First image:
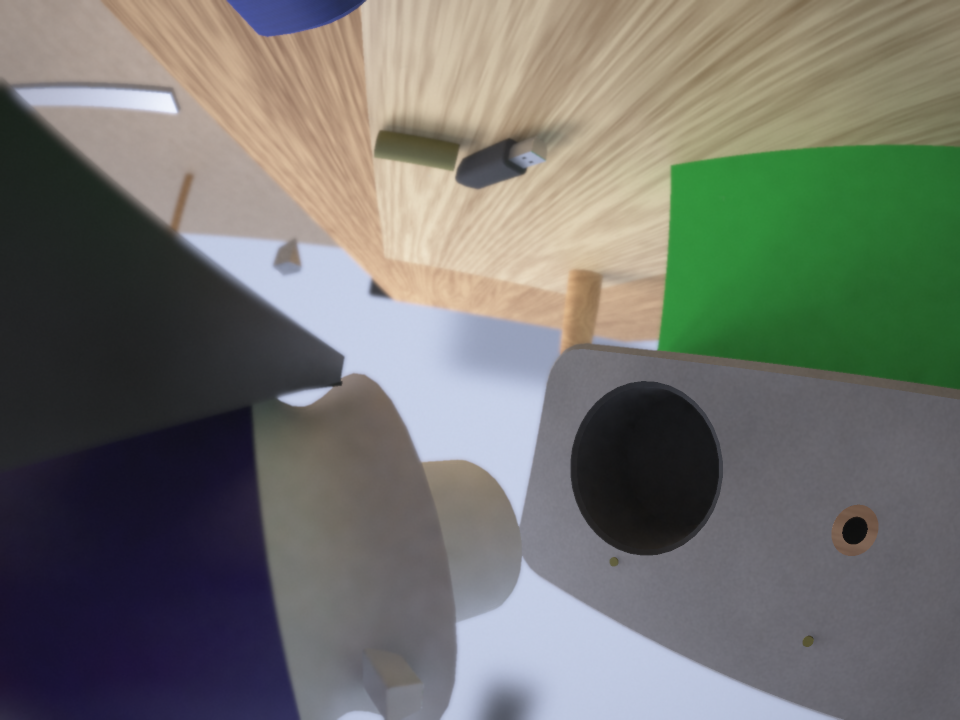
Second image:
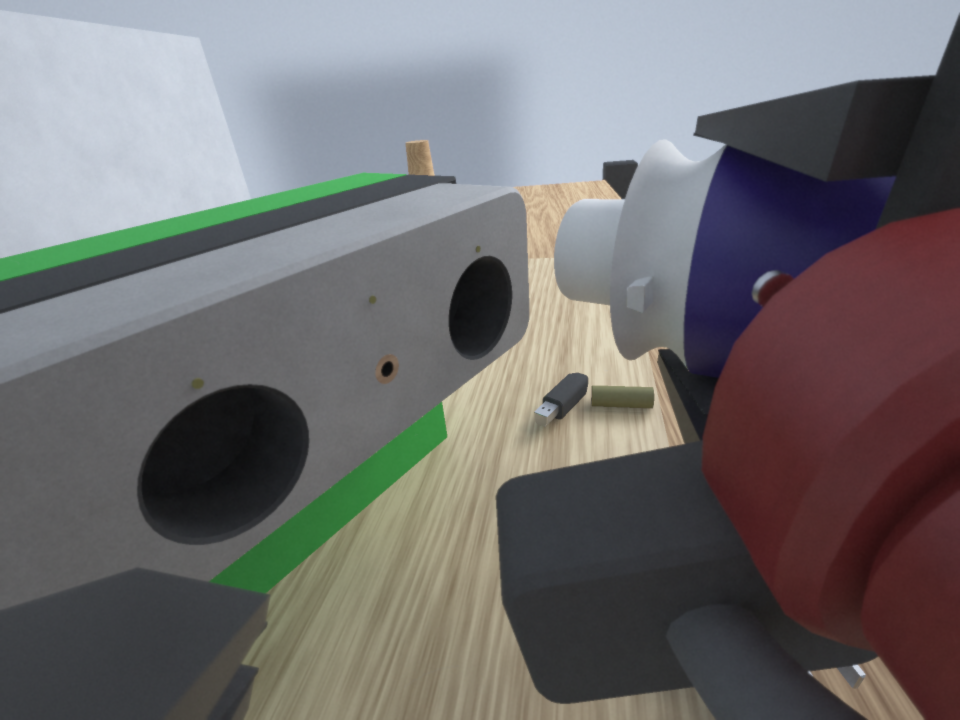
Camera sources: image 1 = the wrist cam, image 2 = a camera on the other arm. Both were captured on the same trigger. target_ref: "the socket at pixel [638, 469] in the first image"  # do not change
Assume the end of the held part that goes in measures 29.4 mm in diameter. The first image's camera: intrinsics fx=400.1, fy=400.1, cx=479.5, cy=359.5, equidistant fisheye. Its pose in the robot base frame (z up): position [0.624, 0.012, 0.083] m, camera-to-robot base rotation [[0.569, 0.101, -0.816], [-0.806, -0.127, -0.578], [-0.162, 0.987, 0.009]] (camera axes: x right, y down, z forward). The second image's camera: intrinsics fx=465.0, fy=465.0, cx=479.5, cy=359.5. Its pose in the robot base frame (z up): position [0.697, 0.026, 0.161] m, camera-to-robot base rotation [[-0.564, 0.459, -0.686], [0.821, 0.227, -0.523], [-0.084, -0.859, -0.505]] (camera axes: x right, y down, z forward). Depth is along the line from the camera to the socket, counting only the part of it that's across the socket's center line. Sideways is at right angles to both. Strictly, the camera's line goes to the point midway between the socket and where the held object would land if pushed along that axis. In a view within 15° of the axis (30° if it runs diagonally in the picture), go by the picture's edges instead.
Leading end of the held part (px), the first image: (470, 536)
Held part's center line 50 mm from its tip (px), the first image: (179, 566)
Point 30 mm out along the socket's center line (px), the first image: (530, 488)
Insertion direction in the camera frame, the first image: [0.78, 0.12, 0.62]
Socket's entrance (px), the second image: (483, 309)
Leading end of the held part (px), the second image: (576, 250)
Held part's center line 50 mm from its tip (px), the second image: (767, 265)
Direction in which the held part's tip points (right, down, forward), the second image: [-0.80, -0.20, 0.57]
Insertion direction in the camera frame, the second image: [-0.79, -0.25, 0.56]
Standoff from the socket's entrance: 23.7 mm
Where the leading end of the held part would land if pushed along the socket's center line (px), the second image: (510, 242)
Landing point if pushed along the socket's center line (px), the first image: (554, 518)

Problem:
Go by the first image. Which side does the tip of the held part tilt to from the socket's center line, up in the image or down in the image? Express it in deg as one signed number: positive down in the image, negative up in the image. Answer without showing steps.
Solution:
-2

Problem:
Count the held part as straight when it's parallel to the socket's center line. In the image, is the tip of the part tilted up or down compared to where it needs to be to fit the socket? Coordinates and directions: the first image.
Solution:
up

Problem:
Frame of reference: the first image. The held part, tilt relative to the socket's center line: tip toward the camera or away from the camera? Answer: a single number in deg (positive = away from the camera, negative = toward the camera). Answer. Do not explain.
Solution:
-2

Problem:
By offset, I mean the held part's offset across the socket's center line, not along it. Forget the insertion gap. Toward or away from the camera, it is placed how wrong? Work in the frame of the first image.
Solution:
Too far away from the camera
